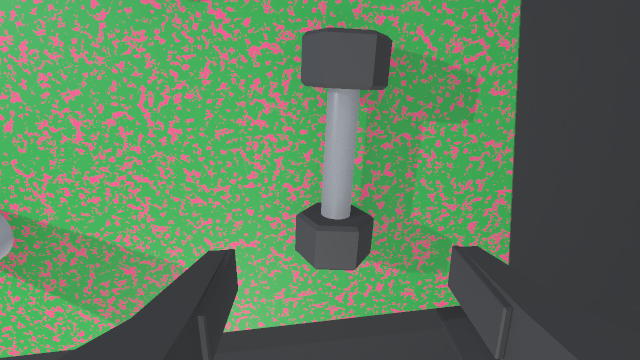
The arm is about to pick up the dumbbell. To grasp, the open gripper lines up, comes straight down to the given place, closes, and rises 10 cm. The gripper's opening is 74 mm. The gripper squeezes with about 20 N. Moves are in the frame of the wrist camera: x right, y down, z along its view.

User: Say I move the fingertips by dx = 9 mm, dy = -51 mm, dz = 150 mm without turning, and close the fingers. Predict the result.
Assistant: It's held firmly, and lifts cleanly.
